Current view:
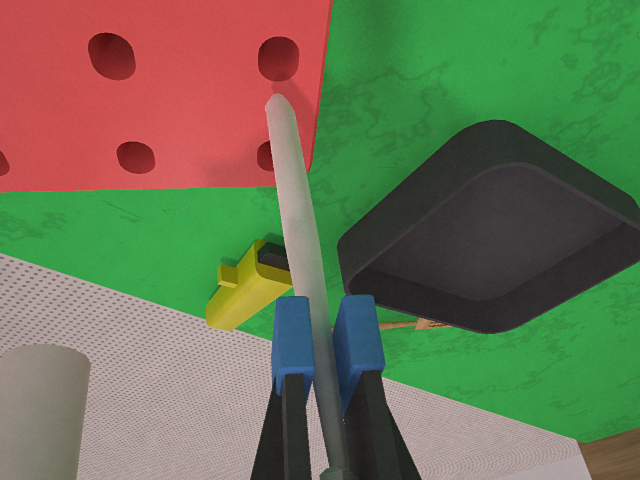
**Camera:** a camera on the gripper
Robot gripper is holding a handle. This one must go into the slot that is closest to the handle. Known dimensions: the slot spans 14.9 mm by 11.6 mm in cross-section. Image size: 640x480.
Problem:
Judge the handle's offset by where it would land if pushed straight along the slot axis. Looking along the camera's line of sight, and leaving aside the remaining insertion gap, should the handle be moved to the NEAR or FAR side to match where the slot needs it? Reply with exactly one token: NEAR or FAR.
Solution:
NEAR

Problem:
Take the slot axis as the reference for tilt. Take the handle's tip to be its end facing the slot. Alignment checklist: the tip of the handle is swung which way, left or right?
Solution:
left

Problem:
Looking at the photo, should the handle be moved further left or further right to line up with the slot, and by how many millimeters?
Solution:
Further right, 1.4 mm

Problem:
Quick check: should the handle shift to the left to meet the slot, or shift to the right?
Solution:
It should shift to the right.

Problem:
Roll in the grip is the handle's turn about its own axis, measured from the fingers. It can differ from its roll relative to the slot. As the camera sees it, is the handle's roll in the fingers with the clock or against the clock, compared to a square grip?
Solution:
against the clock

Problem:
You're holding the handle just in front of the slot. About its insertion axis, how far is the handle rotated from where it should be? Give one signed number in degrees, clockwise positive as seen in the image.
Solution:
-28°

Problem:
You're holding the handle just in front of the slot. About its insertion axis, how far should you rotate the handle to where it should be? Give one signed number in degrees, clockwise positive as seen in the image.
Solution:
+28°
